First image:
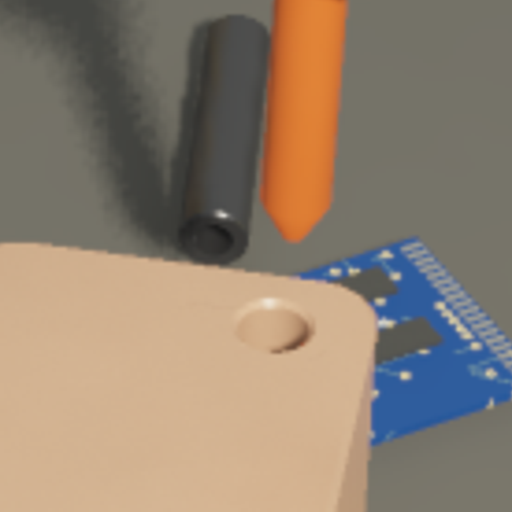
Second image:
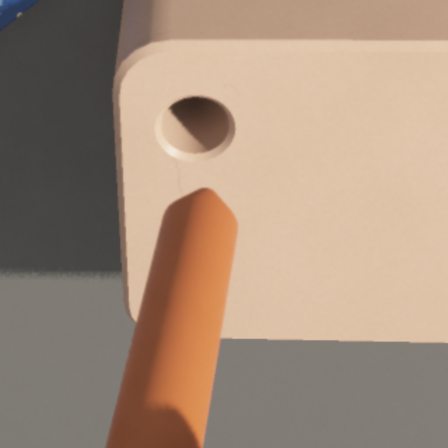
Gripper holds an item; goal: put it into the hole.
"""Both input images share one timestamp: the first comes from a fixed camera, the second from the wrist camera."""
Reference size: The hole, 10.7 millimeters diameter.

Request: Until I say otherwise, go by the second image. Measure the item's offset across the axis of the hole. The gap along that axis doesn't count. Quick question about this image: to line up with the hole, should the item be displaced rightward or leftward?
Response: It should be displaced leftward.

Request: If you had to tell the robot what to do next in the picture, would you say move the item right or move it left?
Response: I'd say move it left.
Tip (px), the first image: [292, 235]
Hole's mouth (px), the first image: [273, 325]

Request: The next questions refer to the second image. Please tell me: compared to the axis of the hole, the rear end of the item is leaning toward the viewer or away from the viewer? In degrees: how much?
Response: 0 degrees
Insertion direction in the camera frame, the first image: [0.05, 0.79, 0.61]
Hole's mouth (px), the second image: [195, 129]
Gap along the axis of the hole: 19 mm

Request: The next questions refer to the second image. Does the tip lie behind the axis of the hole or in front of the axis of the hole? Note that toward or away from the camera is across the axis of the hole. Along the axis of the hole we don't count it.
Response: In front
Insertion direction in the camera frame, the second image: [0.06, -0.71, 0.70]
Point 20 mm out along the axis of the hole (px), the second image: [193, 212]
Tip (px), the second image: [205, 196]
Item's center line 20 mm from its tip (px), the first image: [301, 118]
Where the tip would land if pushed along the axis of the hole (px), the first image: [288, 334]
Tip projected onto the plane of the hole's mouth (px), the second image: [206, 116]
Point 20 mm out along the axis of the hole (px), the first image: [278, 222]
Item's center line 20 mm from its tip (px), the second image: [185, 296]

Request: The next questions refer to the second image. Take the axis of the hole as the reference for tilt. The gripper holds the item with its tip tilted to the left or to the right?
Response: The tip is tilted to the right.
